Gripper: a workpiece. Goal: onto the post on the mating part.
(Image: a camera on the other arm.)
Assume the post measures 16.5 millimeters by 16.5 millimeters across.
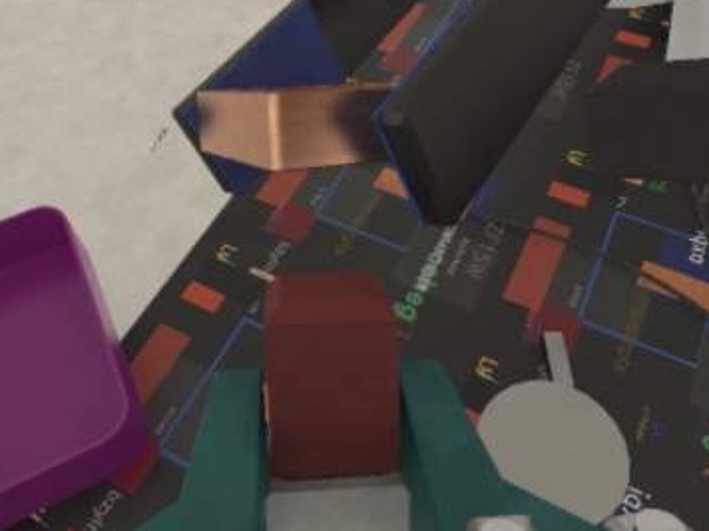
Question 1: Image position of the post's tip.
(326, 285)
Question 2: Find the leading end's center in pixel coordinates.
(330, 151)
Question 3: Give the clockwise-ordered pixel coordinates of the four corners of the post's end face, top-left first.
(280, 274), (367, 270), (379, 298), (279, 303)
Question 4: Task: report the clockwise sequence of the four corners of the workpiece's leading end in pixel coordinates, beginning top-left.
(198, 150), (366, 136), (480, 152), (274, 173)
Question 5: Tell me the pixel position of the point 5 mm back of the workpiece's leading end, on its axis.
(328, 113)
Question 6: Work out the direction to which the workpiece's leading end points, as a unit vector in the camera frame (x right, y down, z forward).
[0.03, 0.97, 0.23]
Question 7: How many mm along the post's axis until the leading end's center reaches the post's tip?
17.4 mm
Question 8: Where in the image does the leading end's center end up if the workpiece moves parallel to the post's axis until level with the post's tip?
(334, 276)
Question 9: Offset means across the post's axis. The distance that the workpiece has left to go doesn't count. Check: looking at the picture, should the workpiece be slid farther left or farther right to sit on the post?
Farther left
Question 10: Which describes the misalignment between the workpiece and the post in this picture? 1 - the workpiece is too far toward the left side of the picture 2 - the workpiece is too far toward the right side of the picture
2
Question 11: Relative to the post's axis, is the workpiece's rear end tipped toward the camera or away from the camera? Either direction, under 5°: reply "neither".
neither
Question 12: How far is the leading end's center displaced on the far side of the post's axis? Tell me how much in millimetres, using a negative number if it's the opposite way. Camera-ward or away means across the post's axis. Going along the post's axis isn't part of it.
+4.3
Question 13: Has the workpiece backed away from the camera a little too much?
Yes
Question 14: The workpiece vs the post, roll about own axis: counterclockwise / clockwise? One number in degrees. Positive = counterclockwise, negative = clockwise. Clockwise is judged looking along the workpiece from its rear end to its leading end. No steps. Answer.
+23.7
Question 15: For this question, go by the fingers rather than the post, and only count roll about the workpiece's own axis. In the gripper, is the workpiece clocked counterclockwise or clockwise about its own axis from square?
clockwise
